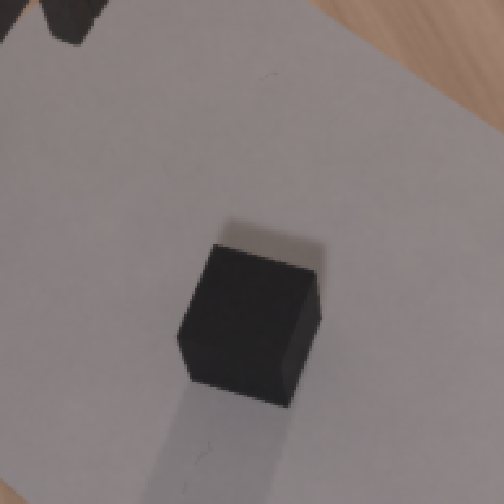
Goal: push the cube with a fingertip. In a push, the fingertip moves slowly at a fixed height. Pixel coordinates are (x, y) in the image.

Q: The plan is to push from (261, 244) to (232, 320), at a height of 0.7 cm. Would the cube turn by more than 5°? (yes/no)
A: yes
